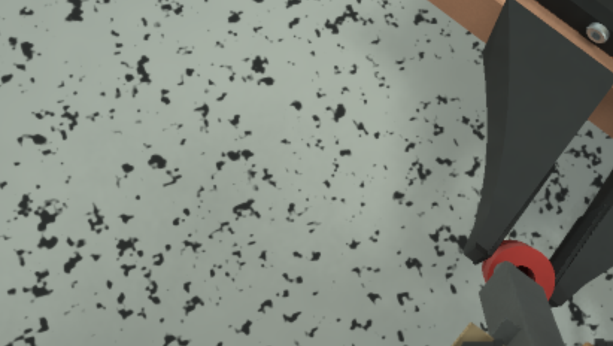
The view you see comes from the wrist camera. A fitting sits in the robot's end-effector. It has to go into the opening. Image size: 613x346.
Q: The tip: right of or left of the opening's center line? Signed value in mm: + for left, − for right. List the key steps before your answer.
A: Tip at (505, 273), opening at (521, 279)
Gap along the axis ≈ 0.6 mm
Pushed straight in, it lands at (505, 272)
Its miss has a component of 15.9 px left
Scale that way ≈ 5.12 px/mm
Offset = 15.9 / 5.12 = 3.1 mm
Answer: 3.1

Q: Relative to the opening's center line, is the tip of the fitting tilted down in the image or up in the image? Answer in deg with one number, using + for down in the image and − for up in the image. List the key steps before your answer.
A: Tip at (505, 273)
30 mm back along its center line: (523, 332)
If it were straight, that would be at (523, 295)
The difference has a component of 37.7 px down in the image
At about 6.76 px/mm, that's 37.7 / 6.76 = 5.6 mm
Its tail end leans asin(5.6 / 30) = 11° that way, so its tip points up in the image
Answer: -11

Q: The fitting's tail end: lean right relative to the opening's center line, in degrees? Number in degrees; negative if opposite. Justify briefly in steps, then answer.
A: Tip at (505, 273)
30 mm back along its center line: (523, 332)
If it were straight, that would be at (523, 295)
The difference has a component of 1.0 px right
At about 6.79 px/mm, that's 1.0 / 6.79 = 0.1 mm
Its tail end leans asin(0.1 / 30) = 0° that way
Answer: 0

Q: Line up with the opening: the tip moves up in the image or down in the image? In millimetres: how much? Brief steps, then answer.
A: Tip at (505, 273), opening at (521, 279)
Gap along the axis ≈ 0.6 mm
Pushed straight in, it lands at (505, 272)
Its miss has a component of 6.9 px up in the image
Scale that way ≈ 5.1 px/mm
Offset = 6.9 / 5.1 = 1.4 mm
Answer: down, 1.4 mm
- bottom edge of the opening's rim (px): (521, 293)
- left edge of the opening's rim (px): (507, 279)
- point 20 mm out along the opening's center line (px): (534, 294)
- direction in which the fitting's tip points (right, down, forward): [0.03, -0.18, 0.98]
